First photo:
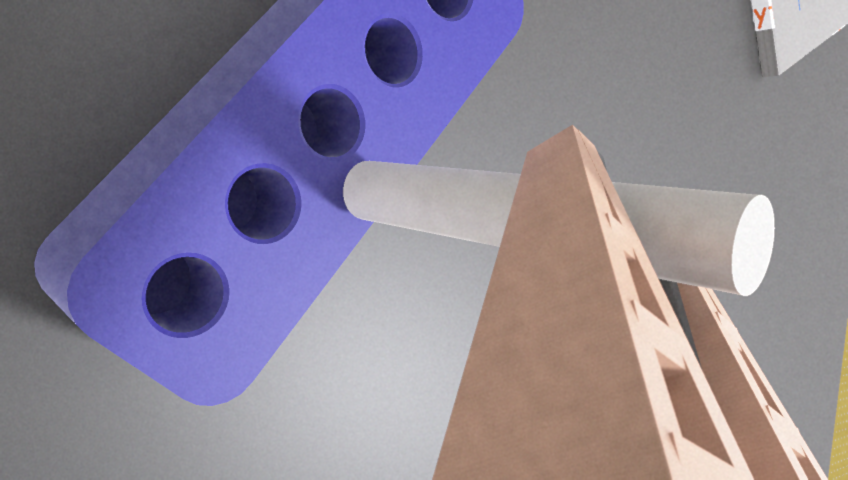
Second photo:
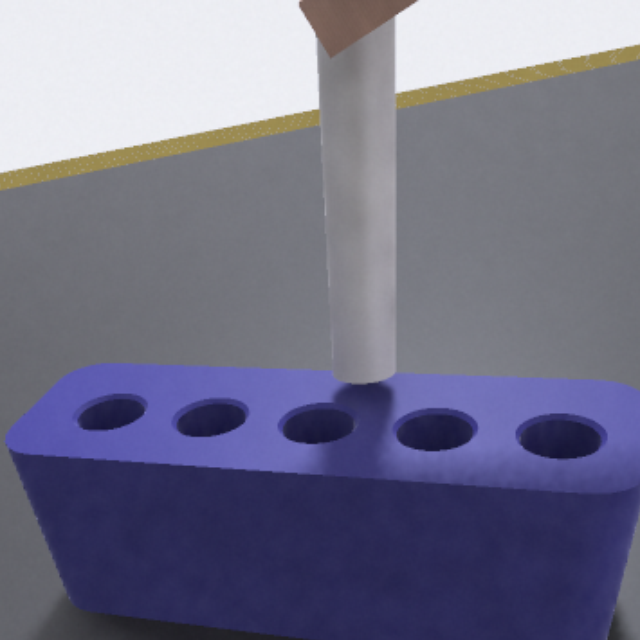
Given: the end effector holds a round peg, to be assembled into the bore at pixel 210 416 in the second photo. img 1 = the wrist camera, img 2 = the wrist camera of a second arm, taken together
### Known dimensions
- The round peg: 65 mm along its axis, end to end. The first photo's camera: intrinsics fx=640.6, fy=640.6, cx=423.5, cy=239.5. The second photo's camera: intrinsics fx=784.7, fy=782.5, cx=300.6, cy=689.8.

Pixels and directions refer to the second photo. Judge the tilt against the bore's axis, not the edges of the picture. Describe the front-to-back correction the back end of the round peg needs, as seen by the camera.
Leaning toward the camera
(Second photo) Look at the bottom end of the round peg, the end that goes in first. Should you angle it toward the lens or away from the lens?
away
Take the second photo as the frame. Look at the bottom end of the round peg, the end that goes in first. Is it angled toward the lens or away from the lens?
toward
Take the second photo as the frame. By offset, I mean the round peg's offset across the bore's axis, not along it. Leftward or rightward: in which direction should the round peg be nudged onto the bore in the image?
Leftward
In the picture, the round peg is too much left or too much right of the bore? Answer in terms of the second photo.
Too much right
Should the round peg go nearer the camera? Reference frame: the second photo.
Yes
